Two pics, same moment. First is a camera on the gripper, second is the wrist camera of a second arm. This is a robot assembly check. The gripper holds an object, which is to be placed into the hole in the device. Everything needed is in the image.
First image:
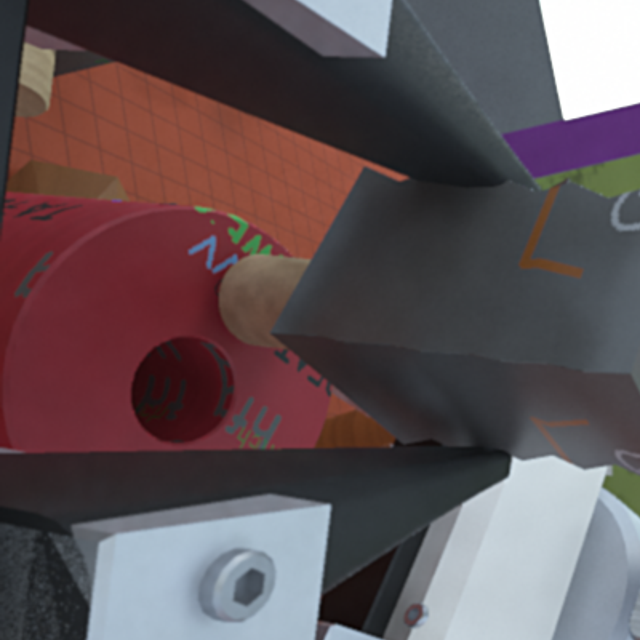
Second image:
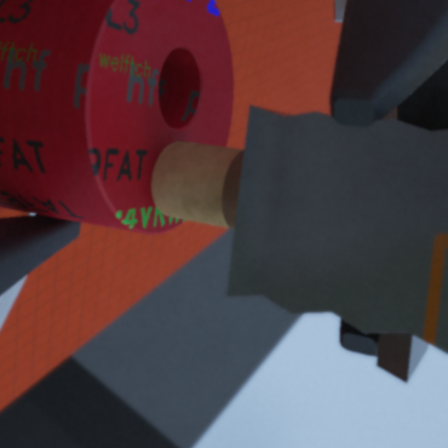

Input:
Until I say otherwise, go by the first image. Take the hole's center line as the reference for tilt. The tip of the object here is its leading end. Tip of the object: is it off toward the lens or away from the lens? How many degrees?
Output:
Toward the lens, 2.9°
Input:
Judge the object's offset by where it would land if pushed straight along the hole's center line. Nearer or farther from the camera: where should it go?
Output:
nearer
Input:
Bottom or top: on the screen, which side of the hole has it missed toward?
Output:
top
